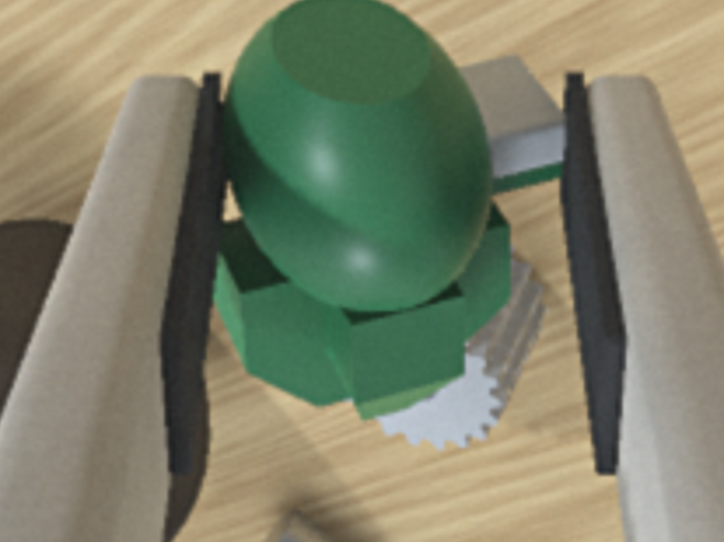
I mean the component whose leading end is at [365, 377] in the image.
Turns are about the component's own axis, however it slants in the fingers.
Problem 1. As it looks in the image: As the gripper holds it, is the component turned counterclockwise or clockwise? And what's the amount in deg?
counterclockwise, 21°

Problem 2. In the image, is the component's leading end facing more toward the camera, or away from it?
away

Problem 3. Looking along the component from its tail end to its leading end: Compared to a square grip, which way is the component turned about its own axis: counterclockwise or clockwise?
counterclockwise

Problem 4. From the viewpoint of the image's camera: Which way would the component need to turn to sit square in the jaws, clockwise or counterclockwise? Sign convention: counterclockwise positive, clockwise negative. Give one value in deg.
-21

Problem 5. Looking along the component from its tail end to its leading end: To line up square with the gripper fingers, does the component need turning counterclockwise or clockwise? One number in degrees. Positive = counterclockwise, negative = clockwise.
-21
